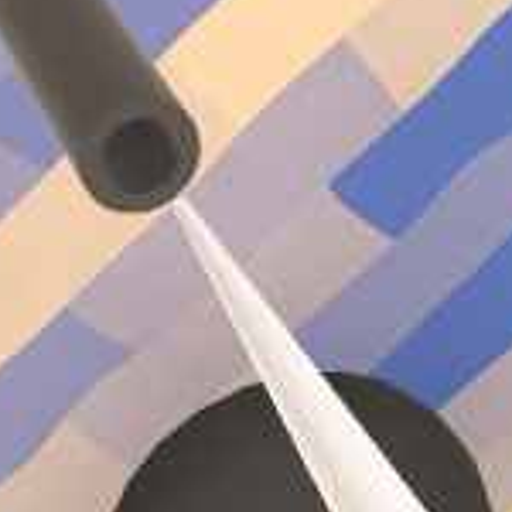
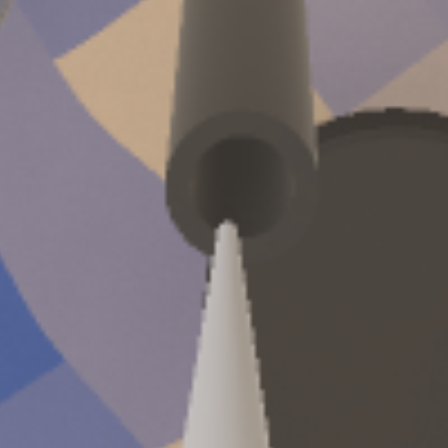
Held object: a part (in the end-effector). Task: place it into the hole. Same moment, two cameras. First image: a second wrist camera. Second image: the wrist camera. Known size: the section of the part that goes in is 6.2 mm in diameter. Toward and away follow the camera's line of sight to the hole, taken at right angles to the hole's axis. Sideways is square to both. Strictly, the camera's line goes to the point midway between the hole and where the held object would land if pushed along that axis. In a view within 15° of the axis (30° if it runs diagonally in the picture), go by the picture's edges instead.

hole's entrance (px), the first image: (140, 157)
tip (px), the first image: (180, 204)
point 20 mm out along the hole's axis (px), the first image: (216, 278)
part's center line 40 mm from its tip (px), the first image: (373, 507)
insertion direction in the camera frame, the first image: [-0.31, -0.61, 0.73]
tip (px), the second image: (227, 231)
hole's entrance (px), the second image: (242, 187)
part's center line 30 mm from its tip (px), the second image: (226, 414)
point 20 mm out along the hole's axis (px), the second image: (240, 290)
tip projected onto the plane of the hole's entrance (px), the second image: (228, 182)
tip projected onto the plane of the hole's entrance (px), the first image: (143, 146)
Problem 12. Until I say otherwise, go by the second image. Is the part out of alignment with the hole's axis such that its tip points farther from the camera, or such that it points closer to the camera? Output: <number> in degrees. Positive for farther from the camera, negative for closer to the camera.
0
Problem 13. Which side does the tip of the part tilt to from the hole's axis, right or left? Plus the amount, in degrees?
0°
